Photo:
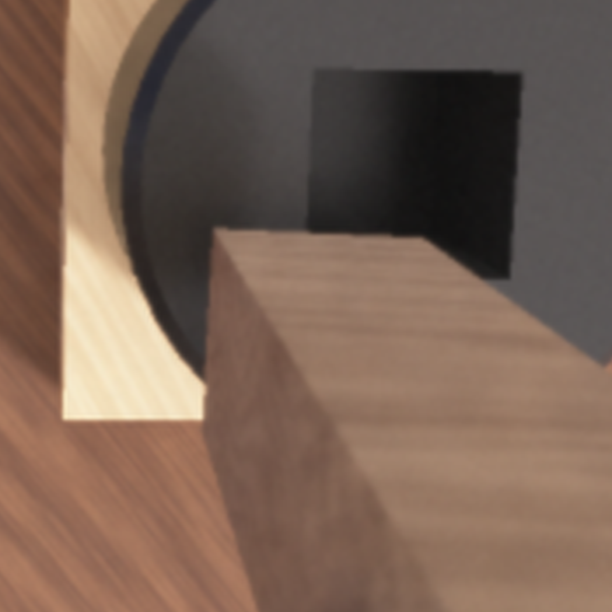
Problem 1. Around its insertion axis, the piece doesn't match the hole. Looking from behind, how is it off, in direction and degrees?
Clockwise by 2°

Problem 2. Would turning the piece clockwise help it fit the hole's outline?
No.

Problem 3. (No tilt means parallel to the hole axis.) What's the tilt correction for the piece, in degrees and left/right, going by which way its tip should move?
2° left

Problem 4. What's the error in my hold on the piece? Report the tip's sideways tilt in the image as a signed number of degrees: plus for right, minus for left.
2°

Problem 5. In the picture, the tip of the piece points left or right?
right

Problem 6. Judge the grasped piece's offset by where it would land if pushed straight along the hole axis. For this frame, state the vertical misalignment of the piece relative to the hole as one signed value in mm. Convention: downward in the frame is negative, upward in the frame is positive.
-15 mm

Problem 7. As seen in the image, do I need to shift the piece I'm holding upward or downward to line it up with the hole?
upward

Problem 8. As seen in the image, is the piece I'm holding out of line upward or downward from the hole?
downward

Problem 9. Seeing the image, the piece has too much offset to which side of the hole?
The left

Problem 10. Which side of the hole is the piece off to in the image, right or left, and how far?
Left, 12 mm

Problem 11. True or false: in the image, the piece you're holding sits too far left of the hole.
True
